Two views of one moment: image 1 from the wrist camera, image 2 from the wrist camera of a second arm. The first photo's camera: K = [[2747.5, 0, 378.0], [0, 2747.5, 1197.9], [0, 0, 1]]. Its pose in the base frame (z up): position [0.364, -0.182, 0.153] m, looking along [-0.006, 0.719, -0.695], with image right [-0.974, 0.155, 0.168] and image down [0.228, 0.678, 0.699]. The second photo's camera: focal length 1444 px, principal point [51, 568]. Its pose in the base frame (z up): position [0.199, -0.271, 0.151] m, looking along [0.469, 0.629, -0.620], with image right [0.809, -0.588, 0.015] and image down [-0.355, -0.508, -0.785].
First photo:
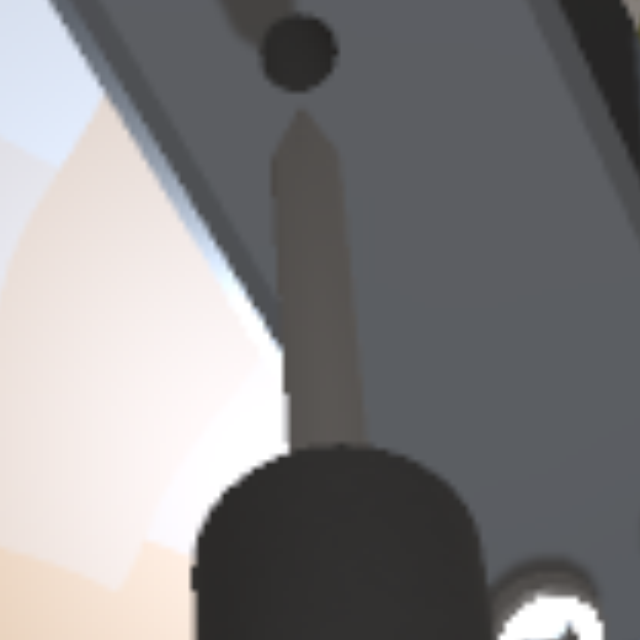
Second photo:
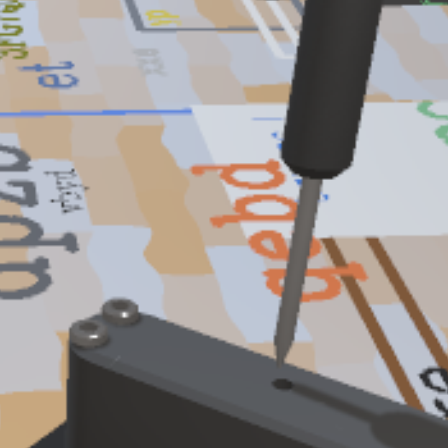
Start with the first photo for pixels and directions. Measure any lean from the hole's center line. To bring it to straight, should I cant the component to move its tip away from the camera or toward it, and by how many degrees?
Tip away from the camera, 2°
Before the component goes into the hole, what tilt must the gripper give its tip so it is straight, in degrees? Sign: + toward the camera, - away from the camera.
-2°
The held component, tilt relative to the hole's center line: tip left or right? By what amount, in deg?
7° right
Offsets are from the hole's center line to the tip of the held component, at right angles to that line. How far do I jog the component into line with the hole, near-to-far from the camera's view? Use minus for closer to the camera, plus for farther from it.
-1.8 mm
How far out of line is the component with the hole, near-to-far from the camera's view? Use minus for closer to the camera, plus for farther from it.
+1.8 mm
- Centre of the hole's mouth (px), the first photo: [298, 53]
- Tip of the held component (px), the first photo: [301, 113]
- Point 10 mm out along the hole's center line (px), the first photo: [332, 146]
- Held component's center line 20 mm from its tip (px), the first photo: [320, 352]
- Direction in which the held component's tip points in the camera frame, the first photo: [-0.06, -0.76, 0.65]
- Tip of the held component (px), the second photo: [278, 368]
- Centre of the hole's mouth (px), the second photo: [282, 384]
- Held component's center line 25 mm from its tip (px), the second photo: [304, 222]
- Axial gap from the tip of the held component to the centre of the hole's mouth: 2.1 mm
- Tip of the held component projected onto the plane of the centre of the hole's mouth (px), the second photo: [277, 378]
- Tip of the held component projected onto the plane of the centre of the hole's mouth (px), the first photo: [295, 94]
